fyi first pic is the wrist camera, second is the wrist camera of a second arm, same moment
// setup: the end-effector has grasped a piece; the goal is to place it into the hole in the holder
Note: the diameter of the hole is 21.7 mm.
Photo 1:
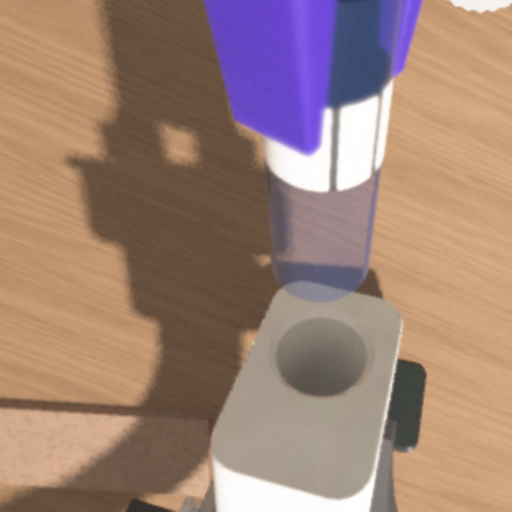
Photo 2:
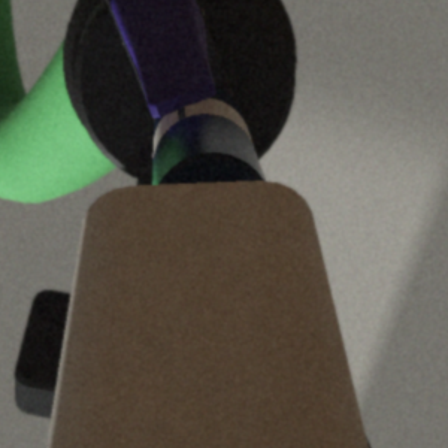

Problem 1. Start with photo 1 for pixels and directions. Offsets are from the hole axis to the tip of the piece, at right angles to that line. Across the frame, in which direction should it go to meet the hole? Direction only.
right
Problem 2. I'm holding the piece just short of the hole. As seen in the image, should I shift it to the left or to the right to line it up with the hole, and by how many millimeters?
To the right, 2 mm
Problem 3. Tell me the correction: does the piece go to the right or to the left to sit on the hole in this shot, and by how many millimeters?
To the right, 2 millimeters
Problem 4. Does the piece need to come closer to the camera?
Yes.
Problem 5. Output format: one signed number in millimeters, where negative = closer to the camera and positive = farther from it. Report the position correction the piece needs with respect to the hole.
-1
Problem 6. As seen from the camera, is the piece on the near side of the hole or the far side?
far
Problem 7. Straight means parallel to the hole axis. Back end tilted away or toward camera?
toward
